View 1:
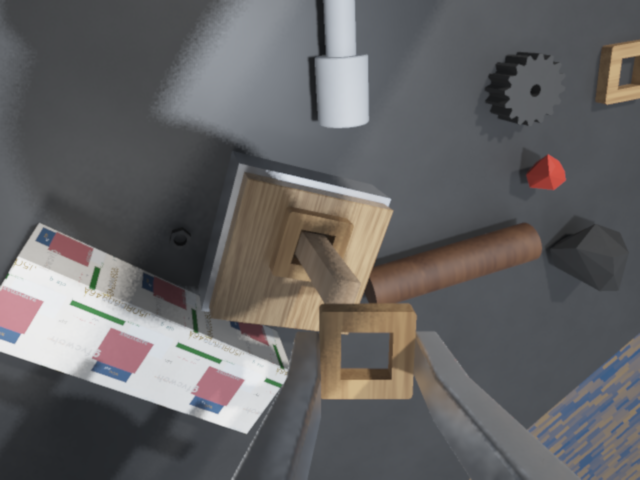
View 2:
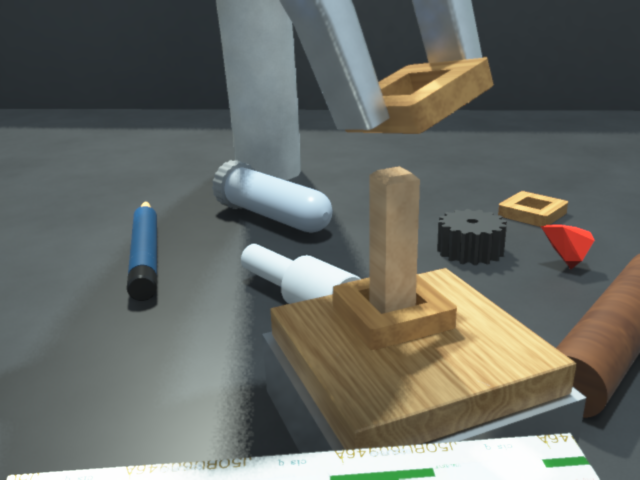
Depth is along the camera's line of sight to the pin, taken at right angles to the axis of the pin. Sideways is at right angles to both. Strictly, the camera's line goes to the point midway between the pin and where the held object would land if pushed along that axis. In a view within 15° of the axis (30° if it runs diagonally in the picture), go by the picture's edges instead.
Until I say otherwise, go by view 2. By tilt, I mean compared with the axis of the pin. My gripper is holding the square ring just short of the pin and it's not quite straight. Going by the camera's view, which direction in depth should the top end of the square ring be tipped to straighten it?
Away from the camera

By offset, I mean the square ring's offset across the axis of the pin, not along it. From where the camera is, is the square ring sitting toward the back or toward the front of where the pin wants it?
front

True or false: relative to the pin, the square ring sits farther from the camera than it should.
False

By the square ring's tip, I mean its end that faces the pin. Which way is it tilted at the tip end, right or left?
right

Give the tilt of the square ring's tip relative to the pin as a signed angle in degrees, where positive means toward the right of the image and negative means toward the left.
+17°

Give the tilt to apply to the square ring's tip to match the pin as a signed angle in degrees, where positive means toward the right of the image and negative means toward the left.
-17°

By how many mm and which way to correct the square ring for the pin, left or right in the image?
6 mm left

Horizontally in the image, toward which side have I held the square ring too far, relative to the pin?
The right.

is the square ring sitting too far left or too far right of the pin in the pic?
too far right
